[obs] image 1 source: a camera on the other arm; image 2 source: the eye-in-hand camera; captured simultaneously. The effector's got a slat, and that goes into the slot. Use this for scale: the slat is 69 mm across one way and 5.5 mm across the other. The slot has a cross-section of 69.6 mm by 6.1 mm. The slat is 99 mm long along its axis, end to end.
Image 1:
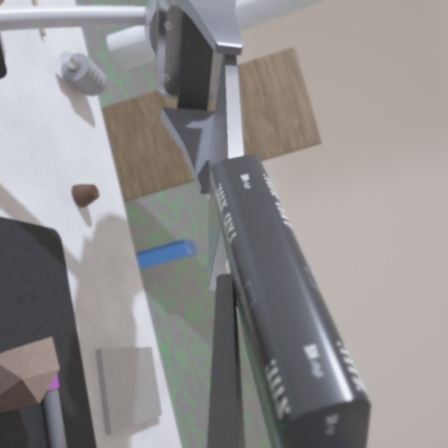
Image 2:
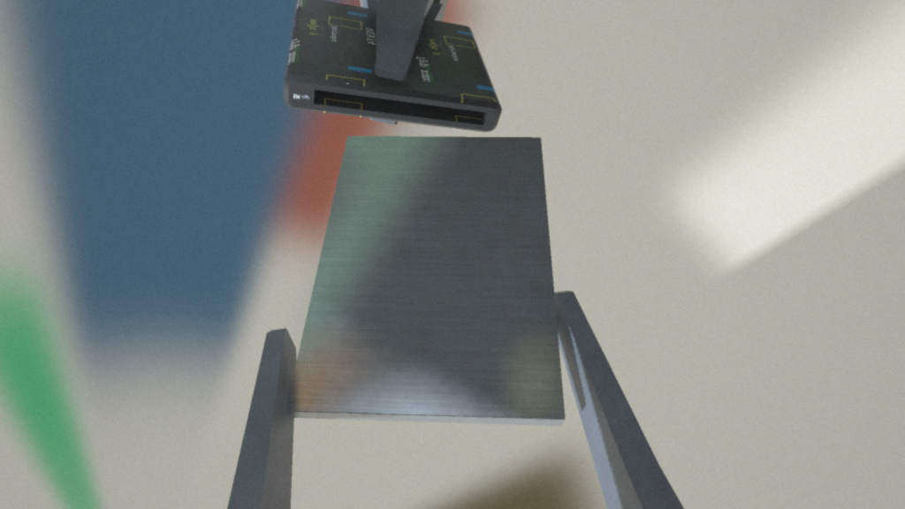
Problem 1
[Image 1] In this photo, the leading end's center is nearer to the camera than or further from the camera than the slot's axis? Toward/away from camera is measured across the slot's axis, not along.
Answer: Further
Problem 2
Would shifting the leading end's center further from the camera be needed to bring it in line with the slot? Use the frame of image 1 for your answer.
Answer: No
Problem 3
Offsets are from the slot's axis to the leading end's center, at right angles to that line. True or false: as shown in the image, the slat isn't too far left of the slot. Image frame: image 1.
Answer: False
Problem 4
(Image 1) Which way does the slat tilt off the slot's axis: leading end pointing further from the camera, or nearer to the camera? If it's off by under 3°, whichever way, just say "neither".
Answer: Further
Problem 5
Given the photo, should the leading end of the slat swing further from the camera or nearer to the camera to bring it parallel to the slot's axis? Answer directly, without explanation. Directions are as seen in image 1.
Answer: Nearer
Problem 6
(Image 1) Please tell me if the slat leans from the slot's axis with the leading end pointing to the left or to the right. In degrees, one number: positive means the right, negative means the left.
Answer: -11
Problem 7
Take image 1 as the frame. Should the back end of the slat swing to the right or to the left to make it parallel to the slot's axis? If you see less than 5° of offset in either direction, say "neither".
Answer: Left
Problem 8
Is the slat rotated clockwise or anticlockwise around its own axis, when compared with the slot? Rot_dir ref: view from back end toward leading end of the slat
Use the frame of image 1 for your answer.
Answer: Anticlockwise
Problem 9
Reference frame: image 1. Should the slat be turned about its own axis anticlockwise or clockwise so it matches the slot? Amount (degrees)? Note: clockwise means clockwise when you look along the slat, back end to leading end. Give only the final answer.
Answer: Clockwise, 15°
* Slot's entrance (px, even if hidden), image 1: (251, 270)
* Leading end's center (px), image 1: (224, 242)
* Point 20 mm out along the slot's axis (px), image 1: (239, 233)
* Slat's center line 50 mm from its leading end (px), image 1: (222, 160)
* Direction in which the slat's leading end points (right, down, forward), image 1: [0.10, 0.74, -0.66]
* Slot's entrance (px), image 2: (403, 108)
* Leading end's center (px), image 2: (443, 141)
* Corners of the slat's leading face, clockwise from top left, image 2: (347, 135), (540, 136), (539, 148), (350, 146)
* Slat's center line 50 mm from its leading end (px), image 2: (435, 256)
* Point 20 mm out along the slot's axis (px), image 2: (407, 137)
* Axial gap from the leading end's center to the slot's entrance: 30 mm
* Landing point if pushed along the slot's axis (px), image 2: (434, 98)
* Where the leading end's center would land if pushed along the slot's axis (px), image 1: (238, 296)
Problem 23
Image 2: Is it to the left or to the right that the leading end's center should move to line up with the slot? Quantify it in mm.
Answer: Left, 13 mm
